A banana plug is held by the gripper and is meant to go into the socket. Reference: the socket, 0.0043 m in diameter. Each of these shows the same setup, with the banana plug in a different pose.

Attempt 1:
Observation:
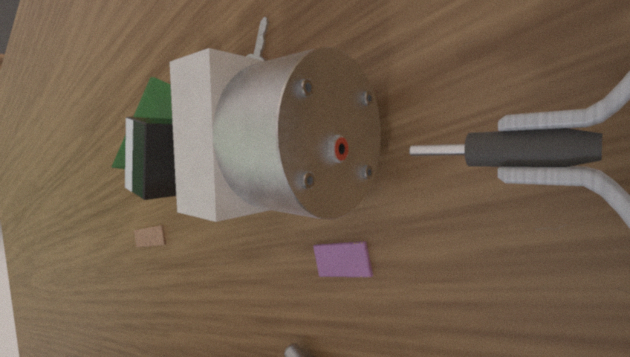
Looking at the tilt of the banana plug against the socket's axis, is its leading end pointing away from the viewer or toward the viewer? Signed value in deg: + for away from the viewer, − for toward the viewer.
-1
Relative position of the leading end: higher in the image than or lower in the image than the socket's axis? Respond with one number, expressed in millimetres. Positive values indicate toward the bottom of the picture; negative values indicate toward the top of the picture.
0.6
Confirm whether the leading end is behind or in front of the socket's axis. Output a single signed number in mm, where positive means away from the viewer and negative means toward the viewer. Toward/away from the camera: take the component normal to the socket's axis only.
0.9
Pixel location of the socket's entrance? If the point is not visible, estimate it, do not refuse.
(341, 148)
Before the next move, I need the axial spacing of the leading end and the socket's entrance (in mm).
27.2

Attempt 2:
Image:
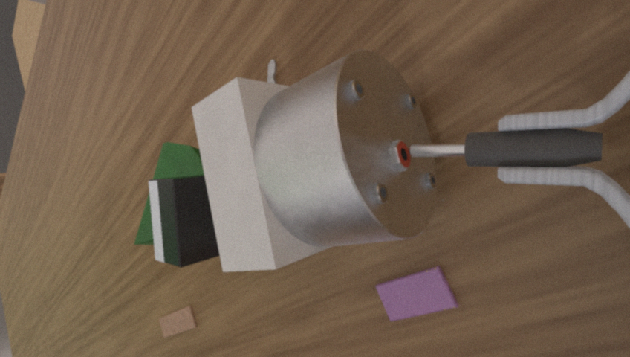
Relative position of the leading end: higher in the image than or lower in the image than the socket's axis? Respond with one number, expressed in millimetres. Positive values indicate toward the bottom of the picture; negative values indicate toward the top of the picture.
-0.5
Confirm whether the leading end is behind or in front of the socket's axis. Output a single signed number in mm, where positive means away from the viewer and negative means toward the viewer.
1.1
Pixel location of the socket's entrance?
(404, 154)
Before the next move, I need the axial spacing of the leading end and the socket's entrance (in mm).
2.2

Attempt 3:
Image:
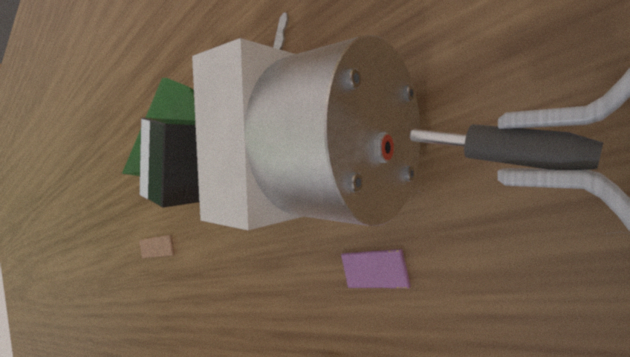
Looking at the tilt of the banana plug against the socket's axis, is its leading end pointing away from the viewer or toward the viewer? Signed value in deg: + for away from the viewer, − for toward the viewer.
0
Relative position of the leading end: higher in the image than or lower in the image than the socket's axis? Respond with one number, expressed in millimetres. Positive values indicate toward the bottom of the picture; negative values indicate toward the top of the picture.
-3.9
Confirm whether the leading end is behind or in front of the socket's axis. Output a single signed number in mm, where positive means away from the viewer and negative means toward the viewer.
0.5
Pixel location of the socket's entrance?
(387, 147)
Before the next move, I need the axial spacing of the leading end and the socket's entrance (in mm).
8.4

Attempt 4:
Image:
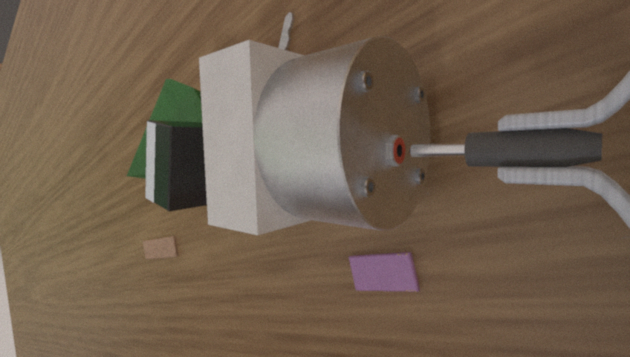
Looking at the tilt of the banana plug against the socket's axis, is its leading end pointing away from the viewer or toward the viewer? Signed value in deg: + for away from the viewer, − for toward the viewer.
0
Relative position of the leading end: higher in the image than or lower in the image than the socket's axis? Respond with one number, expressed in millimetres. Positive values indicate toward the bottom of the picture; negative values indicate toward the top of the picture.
0.1
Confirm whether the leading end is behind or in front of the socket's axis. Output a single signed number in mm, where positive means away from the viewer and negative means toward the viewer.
0.1
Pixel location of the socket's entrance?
(399, 150)
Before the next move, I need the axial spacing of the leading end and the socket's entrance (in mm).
4.1
